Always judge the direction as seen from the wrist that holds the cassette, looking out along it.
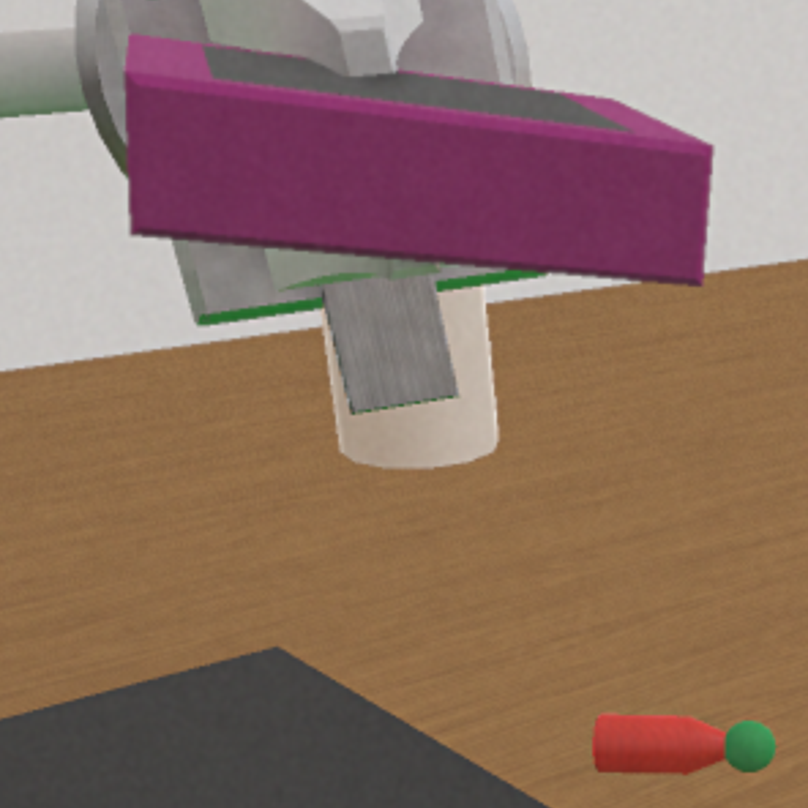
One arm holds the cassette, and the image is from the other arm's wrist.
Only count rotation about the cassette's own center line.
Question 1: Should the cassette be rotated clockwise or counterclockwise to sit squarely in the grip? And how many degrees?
clockwise, 13 degrees

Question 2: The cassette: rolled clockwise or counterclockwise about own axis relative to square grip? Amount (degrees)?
counterclockwise, 13 degrees
